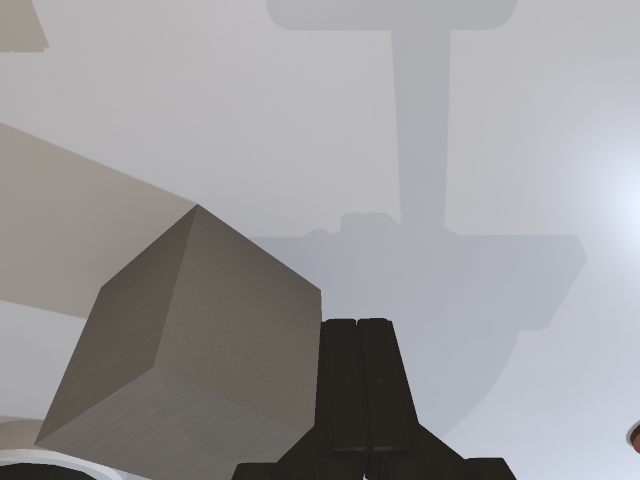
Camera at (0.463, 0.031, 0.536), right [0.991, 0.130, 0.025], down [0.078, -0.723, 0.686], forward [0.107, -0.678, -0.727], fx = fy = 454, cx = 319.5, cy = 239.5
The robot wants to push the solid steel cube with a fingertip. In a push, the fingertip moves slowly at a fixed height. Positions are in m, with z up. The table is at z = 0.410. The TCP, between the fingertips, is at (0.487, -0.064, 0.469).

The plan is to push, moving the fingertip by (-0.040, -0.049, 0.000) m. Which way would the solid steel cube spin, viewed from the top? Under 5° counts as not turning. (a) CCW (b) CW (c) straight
c

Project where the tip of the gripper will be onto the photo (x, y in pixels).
(203, 419)

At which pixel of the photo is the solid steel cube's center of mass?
(199, 355)
